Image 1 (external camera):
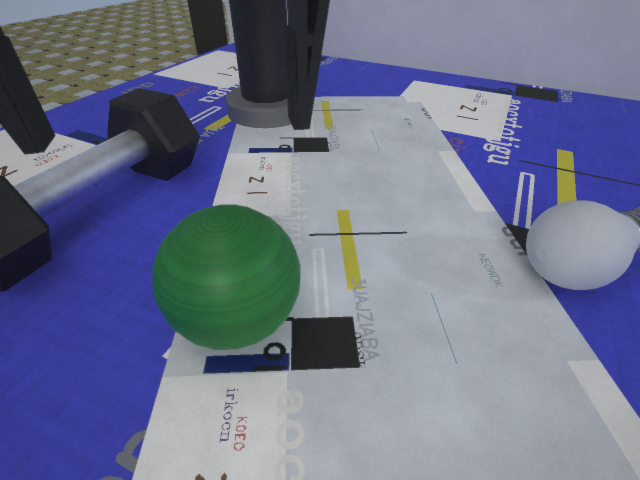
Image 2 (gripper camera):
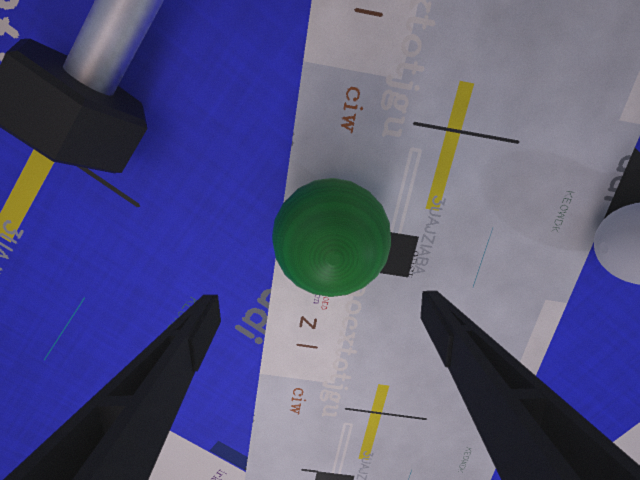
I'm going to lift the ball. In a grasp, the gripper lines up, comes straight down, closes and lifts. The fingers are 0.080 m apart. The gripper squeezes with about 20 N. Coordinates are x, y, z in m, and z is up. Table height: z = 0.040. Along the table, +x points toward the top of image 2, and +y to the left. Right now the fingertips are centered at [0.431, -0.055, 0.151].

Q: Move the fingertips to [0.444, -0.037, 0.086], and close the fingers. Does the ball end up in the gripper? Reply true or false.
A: false

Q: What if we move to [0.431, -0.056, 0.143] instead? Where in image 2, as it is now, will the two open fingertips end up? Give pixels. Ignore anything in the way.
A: [226, 299] and [418, 296]

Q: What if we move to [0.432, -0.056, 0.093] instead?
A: [248, 255] and [394, 252]

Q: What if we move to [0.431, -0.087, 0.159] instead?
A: [300, 318] and [512, 314]

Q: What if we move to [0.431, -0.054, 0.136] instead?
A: [225, 291] and [408, 288]
